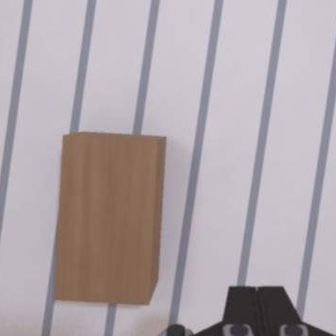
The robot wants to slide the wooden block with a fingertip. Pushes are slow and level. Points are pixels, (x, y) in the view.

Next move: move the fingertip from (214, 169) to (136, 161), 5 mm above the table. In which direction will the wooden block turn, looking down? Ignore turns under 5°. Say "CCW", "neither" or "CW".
CCW
